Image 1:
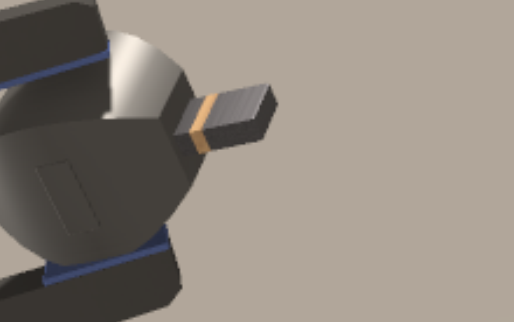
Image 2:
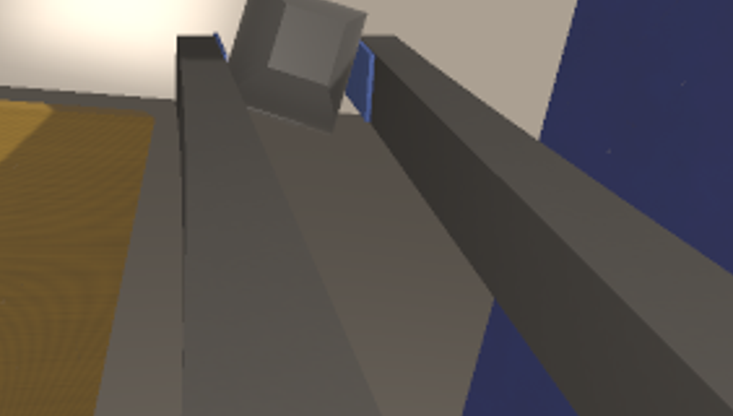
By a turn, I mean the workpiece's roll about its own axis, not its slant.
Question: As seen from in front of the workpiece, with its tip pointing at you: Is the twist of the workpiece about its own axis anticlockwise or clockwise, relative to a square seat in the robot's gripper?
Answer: anticlockwise

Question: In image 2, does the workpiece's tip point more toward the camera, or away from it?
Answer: away

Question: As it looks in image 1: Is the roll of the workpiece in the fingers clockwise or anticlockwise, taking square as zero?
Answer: anticlockwise

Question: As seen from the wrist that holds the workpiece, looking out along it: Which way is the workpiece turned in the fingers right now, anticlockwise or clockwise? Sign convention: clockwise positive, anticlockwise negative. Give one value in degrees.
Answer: +17.7
